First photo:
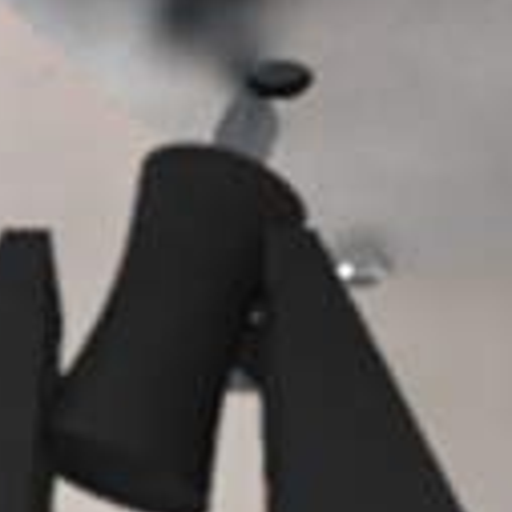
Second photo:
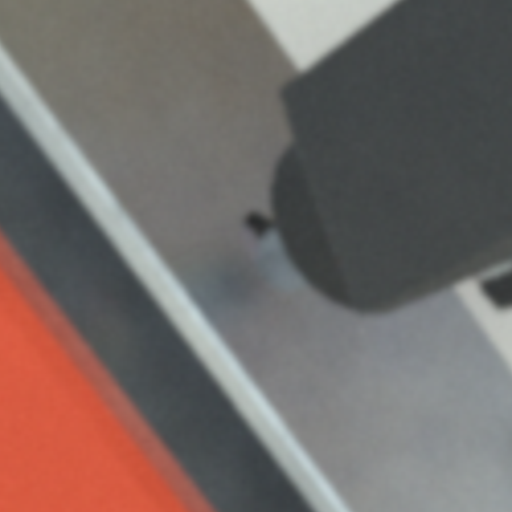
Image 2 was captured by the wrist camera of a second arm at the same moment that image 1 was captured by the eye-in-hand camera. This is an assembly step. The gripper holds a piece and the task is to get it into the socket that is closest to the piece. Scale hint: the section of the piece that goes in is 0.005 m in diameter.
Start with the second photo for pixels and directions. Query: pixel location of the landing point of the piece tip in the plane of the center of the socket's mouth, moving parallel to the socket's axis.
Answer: [262, 272]
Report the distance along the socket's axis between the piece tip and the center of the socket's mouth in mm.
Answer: 1.5 mm
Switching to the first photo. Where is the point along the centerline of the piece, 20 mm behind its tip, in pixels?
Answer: [178, 308]
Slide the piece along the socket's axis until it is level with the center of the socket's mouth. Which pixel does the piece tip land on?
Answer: [255, 96]
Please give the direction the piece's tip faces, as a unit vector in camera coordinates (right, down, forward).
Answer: [0.34, -0.78, 0.52]
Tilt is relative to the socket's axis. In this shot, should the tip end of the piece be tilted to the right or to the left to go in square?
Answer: It should be tilted to the left.
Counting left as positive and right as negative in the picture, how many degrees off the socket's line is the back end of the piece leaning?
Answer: 20°
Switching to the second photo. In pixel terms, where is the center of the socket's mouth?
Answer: [266, 245]
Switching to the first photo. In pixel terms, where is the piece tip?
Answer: [255, 110]
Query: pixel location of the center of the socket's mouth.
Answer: [280, 80]
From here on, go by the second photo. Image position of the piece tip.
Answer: [278, 264]
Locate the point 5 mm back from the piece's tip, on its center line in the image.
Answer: [317, 241]
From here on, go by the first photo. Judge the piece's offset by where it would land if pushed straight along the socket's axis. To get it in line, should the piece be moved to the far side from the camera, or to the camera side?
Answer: To the camera side, 1.9 mm.
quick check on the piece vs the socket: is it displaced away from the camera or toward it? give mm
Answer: away from the camera, 1.9 mm
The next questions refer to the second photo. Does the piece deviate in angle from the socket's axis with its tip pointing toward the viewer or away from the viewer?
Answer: away
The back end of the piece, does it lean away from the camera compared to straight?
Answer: No
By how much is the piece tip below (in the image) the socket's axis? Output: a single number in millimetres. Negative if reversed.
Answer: +1.7
